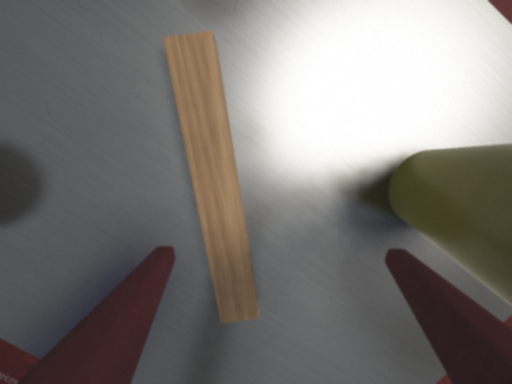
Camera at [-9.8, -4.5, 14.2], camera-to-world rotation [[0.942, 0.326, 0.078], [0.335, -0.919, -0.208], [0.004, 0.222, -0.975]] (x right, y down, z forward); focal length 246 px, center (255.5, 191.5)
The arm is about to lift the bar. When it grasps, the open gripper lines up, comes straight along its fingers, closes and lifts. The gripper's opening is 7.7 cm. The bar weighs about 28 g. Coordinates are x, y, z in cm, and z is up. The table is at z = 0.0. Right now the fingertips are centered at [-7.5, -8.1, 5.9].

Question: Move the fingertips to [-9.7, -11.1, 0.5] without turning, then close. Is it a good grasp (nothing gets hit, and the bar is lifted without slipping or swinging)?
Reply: Yes

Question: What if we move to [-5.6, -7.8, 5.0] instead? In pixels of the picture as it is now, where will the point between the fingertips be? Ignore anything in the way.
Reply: [326, 251]

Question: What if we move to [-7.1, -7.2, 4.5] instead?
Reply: [295, 221]

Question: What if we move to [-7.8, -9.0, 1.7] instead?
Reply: [263, 229]

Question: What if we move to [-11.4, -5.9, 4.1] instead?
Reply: [207, 157]

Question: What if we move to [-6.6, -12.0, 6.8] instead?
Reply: [270, 364]
